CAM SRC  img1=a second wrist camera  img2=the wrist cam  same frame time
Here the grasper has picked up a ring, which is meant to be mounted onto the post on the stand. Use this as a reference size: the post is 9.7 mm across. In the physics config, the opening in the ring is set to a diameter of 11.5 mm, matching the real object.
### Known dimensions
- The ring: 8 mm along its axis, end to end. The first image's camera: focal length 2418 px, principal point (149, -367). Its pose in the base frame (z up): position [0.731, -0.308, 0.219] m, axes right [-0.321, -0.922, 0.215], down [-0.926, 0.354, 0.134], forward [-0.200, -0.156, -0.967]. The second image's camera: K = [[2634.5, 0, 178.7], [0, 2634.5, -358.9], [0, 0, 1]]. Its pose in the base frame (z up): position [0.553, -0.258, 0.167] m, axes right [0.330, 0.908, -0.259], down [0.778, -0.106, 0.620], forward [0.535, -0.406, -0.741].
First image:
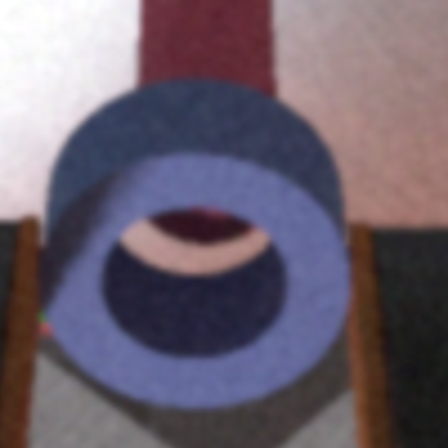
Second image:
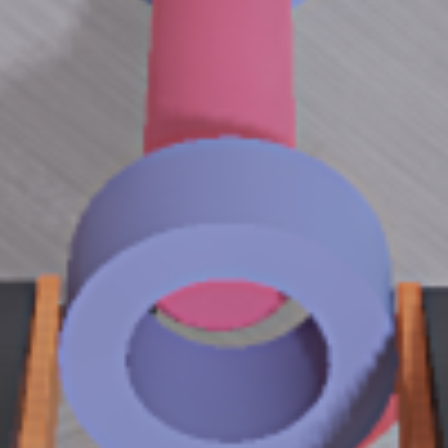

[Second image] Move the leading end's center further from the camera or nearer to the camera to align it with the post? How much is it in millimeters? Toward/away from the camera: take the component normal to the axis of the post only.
1 mm further
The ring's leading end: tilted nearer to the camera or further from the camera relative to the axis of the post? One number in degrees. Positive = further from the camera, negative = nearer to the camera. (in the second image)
0
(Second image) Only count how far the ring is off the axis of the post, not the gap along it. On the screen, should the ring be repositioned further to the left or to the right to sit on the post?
It should be repositioned further to the left.
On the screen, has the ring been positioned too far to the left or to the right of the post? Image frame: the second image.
It has been positioned too far to the right.
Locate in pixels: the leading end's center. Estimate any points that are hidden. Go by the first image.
(195, 200)
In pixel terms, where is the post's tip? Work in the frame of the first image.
(205, 192)
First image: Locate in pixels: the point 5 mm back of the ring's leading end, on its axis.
(194, 249)
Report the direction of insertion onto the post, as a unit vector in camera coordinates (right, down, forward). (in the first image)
[0.02, -0.40, 0.92]
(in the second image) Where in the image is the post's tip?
(217, 274)
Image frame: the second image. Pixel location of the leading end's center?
(229, 269)
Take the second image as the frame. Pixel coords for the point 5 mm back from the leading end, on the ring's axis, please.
(228, 323)
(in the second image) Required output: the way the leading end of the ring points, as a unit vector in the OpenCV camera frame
[0.03, -0.41, 0.91]
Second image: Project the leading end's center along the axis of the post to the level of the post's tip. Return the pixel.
(229, 267)
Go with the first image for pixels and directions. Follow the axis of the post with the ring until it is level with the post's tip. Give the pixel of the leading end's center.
(195, 198)
